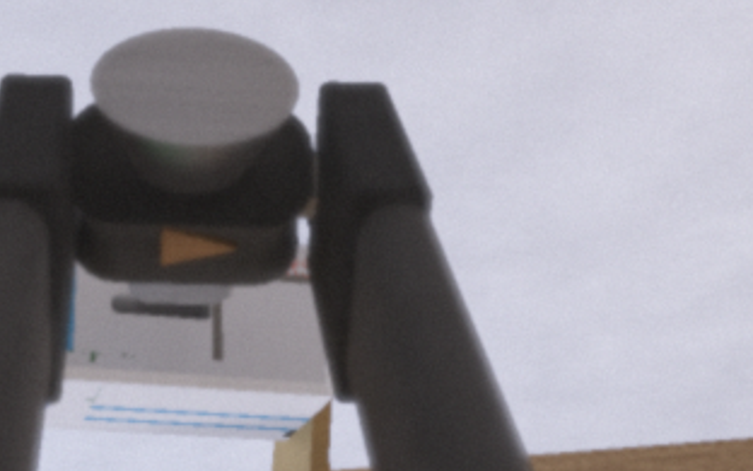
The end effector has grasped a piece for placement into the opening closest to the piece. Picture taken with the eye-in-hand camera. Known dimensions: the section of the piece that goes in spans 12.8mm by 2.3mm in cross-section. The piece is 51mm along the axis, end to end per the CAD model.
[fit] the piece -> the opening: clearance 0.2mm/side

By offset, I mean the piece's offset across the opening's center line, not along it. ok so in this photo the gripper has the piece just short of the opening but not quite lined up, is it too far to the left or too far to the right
too far to the right

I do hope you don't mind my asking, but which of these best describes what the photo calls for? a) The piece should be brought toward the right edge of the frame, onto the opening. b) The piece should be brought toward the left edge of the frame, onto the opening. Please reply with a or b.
b

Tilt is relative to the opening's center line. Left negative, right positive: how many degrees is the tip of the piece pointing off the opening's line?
12°

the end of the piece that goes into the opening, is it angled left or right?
right

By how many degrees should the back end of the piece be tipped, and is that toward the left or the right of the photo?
12°, toward the right.

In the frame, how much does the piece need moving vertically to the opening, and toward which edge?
1.3 mm, toward the top edge
